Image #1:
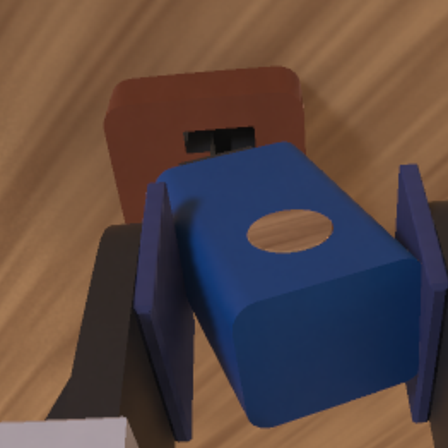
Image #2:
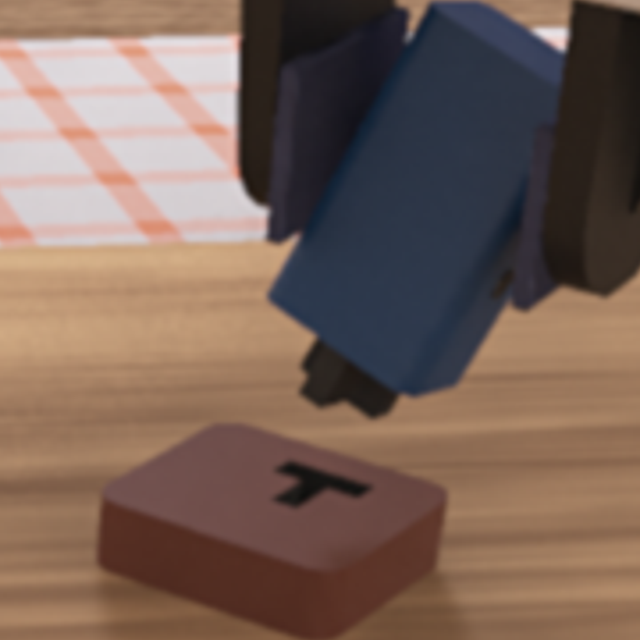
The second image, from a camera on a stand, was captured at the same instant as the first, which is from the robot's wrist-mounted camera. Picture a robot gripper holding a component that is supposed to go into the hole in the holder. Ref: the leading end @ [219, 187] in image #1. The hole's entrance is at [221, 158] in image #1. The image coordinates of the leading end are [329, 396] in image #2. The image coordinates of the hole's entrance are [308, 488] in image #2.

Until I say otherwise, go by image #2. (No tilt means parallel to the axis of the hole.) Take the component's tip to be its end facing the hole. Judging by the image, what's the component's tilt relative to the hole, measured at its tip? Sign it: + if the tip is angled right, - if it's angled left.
-22°
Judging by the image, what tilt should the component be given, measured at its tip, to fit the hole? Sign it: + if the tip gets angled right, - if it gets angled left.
22°
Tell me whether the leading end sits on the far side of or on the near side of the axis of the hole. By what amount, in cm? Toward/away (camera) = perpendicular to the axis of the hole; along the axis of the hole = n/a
0.18 cm to the far side
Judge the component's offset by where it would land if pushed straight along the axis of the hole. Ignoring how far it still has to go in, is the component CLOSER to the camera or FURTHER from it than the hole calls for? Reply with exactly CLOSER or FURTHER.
FURTHER
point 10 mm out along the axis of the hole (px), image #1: [220, 199]
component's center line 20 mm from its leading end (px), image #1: [266, 252]
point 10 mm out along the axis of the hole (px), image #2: [320, 400]
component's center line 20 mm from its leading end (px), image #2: [427, 229]
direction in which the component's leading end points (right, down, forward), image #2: [-0.40, 0.75, 0.53]
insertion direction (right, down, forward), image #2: [-0.03, 0.85, 0.53]
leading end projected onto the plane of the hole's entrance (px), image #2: [317, 482]
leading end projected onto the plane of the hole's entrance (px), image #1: [220, 147]
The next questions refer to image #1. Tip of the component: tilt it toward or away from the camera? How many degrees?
Toward, 14°
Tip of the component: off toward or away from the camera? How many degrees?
Away, 14°
